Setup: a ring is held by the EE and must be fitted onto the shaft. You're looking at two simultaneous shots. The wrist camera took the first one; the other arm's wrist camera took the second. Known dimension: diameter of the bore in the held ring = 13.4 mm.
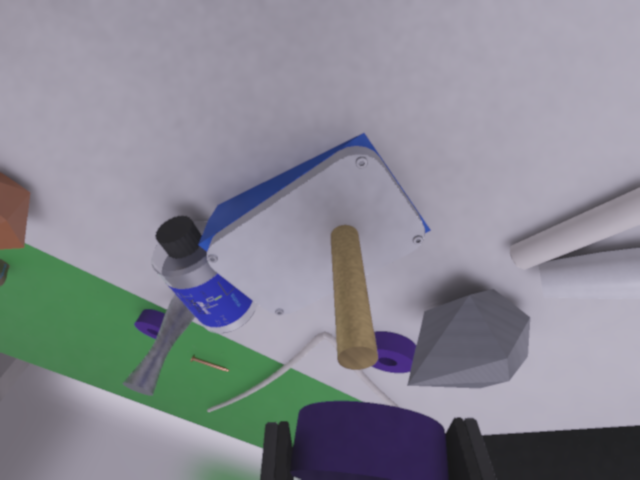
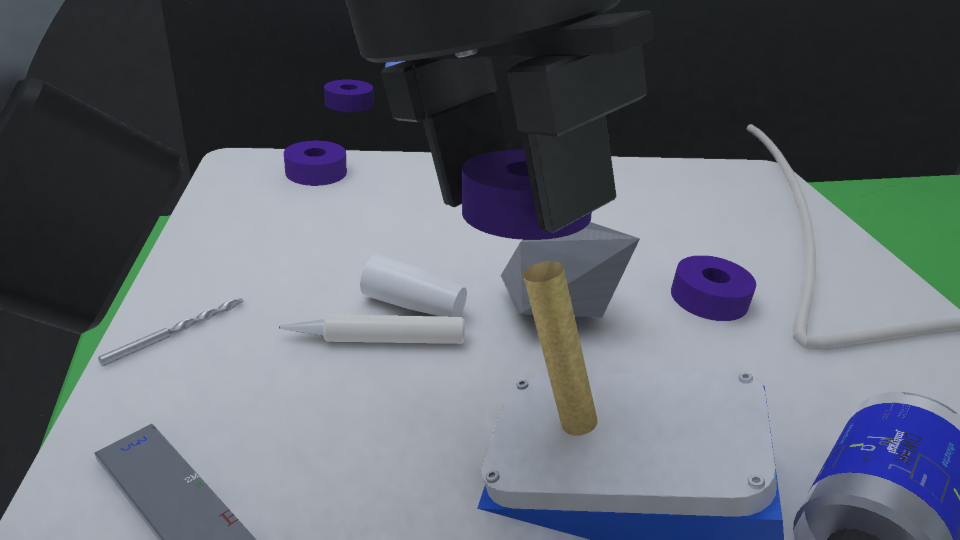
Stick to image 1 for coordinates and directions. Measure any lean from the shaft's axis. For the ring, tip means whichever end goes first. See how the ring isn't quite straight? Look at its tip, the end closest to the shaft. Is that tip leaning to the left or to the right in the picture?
Right
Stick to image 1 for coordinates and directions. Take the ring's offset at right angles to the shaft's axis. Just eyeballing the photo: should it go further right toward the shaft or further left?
It should go further left.
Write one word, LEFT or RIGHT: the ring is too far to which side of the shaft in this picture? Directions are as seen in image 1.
RIGHT
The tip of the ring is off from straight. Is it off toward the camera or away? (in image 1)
toward
